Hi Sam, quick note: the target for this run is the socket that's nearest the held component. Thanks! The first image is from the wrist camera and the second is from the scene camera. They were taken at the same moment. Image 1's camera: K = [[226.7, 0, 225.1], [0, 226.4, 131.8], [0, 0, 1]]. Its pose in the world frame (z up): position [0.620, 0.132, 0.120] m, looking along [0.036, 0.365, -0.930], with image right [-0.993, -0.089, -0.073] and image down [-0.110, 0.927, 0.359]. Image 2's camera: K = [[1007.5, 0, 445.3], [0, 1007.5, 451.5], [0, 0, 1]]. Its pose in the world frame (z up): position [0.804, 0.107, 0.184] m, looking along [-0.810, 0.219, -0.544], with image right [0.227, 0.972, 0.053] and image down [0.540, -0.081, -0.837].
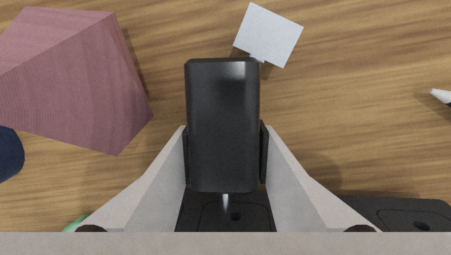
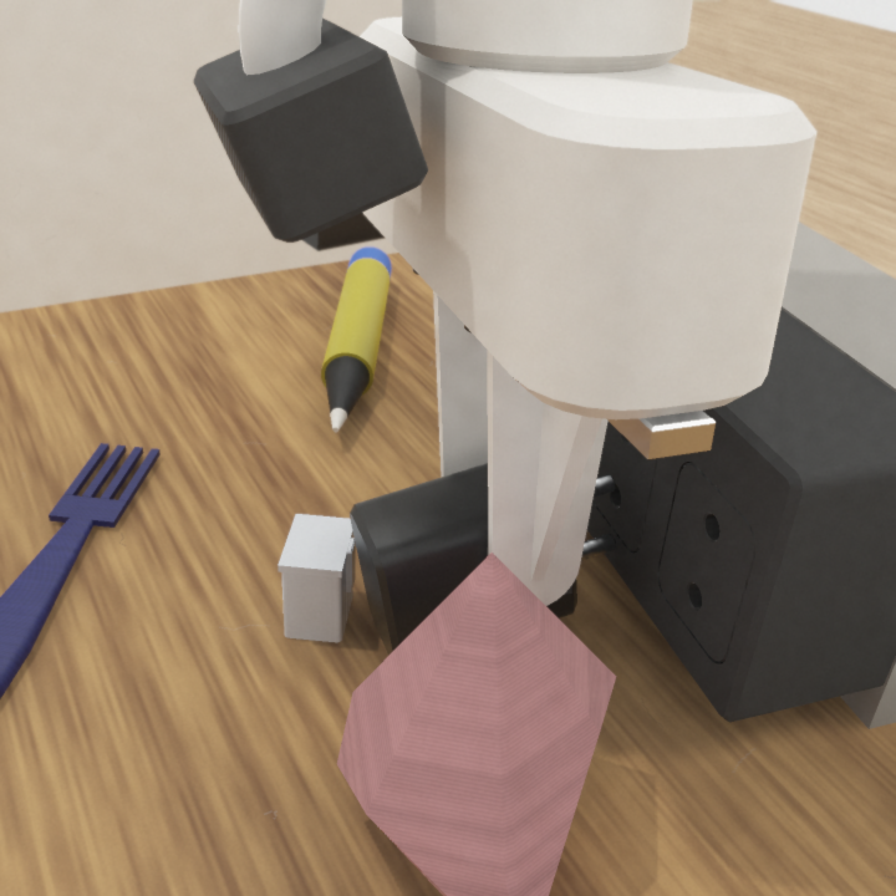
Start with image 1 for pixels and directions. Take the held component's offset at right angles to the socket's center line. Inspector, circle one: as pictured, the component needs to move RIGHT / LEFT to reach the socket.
Right
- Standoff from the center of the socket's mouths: 2 mm
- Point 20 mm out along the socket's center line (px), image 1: (234, 190)
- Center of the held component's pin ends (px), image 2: (612, 512)
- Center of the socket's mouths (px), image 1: (233, 232)
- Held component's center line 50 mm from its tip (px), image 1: (225, 95)
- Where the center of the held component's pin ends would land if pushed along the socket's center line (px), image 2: (620, 510)
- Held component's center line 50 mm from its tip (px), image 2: (423, 574)
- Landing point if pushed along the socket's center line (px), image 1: (227, 211)
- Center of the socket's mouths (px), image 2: (620, 464)
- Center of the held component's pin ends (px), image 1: (227, 208)
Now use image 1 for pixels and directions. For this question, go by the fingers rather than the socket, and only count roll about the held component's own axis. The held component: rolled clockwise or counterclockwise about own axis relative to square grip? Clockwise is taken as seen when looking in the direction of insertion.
Clockwise
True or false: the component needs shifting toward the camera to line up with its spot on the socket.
True
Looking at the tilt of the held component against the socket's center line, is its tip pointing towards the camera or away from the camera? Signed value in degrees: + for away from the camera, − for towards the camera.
-10
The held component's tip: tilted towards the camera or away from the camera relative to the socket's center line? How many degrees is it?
Towards, 10°
